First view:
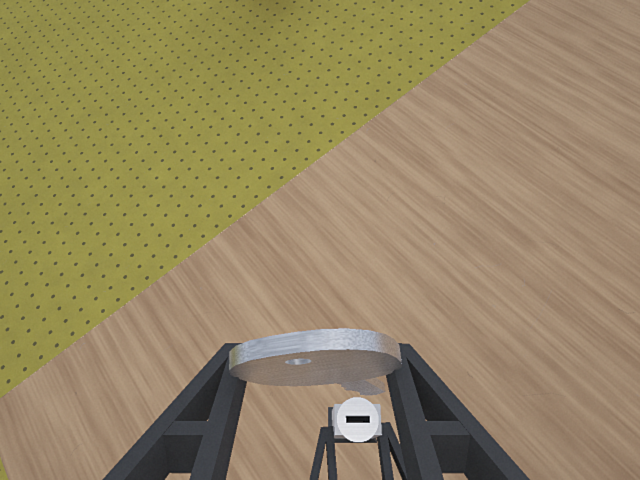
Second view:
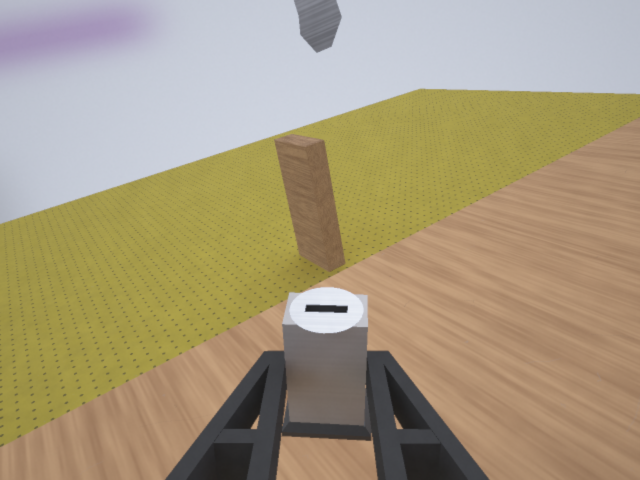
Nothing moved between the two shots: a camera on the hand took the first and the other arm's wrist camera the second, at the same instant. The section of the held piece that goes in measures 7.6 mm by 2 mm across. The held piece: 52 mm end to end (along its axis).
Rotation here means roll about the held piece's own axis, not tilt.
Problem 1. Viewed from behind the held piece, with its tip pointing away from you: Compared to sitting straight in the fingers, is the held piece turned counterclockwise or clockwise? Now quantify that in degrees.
4 deg counterclockwise
